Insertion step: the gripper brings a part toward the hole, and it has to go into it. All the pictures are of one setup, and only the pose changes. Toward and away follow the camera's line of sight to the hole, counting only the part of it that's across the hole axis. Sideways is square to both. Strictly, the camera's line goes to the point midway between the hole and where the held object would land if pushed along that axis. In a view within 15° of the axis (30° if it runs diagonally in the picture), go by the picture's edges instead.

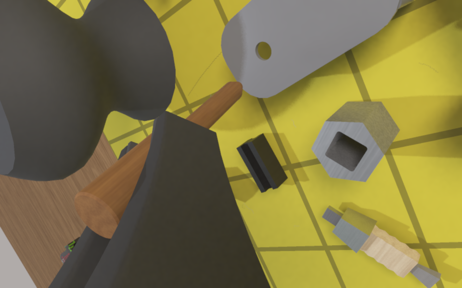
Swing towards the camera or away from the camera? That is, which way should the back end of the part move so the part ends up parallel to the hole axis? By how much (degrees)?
away, 4.2°
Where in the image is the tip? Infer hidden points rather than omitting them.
[238, 86]
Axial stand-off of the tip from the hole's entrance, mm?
26.4 mm

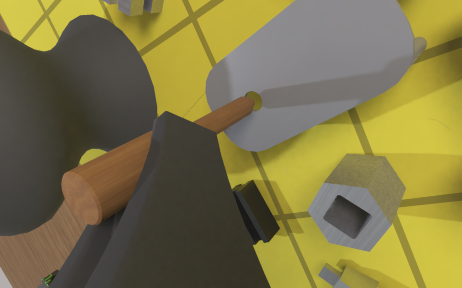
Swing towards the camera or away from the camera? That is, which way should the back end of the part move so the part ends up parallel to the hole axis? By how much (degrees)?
towards, 0.3°
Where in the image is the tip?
[250, 102]
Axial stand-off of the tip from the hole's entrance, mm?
1.7 mm

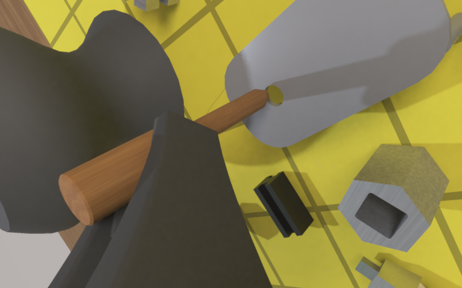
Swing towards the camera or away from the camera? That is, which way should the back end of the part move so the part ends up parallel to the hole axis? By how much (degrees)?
towards, 1.1°
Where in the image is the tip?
[265, 94]
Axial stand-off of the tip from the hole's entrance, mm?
0.7 mm

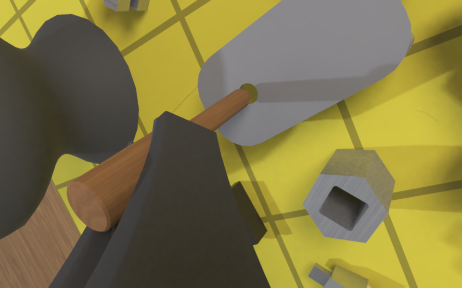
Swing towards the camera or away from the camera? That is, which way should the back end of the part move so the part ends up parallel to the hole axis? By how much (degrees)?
towards, 6.7°
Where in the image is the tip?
[245, 94]
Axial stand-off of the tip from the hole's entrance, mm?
1.1 mm
